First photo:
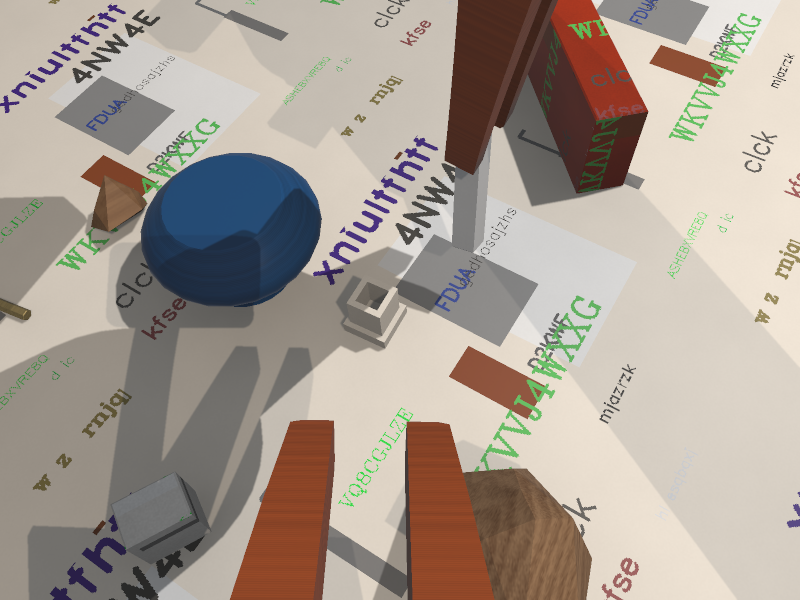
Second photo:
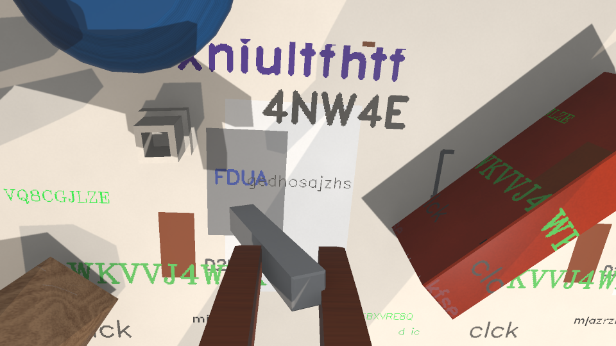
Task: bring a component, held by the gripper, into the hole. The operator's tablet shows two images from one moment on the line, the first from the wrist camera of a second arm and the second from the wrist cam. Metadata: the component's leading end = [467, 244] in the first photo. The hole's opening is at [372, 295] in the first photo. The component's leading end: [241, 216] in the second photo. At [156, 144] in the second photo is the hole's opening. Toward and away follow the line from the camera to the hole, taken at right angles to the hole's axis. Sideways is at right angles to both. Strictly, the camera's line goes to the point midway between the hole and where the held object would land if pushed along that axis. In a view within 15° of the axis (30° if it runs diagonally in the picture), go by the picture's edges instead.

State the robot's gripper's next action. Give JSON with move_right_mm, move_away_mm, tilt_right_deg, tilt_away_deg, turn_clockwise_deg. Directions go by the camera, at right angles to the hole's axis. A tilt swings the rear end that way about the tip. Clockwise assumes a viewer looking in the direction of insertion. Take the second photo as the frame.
{"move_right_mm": -36.5, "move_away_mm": -9.0, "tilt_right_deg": -14, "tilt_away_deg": 16, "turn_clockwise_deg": -2}

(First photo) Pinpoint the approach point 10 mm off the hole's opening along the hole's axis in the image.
[370, 281]

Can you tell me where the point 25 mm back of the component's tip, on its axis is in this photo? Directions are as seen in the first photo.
[471, 182]

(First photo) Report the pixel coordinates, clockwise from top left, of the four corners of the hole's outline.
[367, 281], [389, 291], [377, 310], [355, 300]

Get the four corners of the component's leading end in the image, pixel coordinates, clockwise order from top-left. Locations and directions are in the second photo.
[230, 207], [251, 205], [252, 225], [231, 228]

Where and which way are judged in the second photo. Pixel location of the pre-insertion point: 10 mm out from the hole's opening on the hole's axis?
[148, 153]

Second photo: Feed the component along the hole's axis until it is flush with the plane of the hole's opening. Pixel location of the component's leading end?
[243, 204]

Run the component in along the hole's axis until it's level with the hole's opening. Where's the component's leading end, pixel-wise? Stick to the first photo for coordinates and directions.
[466, 260]
